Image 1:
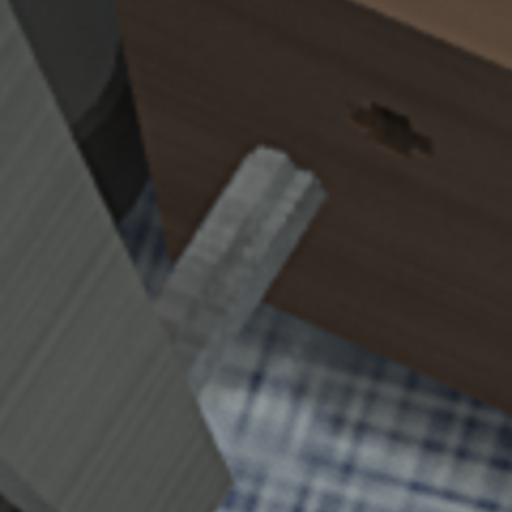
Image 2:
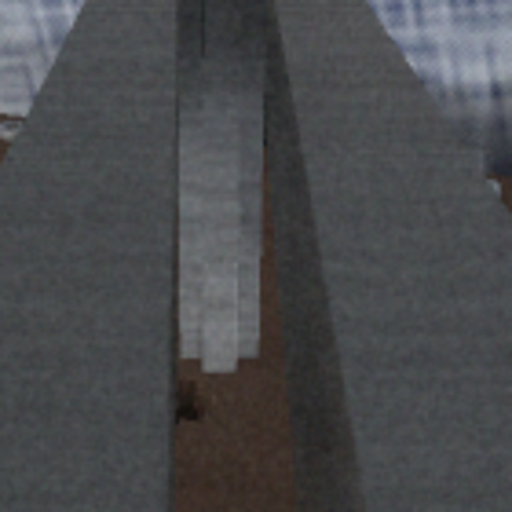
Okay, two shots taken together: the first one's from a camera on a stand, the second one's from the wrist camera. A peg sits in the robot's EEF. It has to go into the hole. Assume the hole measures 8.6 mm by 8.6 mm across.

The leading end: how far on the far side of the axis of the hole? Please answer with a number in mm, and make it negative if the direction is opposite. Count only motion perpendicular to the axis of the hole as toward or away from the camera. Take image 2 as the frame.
-3.2
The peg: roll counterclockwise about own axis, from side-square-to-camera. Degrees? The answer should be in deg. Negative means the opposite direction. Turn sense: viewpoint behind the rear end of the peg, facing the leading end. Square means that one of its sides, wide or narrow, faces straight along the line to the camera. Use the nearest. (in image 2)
1
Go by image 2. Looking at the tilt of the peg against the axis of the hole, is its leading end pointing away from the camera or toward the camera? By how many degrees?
1° away
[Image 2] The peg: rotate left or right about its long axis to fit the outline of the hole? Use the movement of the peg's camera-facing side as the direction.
left
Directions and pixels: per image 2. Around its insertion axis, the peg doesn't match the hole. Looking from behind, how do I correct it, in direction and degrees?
Clockwise by 21°
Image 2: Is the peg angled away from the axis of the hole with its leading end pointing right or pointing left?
left
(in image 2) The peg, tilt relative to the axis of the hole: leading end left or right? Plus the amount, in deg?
3° left
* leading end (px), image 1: [290, 170]
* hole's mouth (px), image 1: [388, 131]
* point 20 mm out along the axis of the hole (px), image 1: [290, 307]
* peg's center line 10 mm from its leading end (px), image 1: [235, 255]
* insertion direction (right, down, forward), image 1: [0.44, -0.84, 0.32]
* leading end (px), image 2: [218, 351]
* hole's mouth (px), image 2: [169, 401]
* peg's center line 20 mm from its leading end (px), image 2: [220, 177]
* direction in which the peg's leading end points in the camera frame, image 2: [-0.01, 0.91, 0.41]
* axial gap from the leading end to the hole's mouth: 8.0 mm
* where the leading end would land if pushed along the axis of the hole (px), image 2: [222, 416]
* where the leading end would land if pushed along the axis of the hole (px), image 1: [329, 101]
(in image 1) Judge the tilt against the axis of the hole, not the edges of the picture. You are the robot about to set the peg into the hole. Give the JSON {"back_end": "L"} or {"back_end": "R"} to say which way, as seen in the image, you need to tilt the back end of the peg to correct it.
{"back_end": "R"}
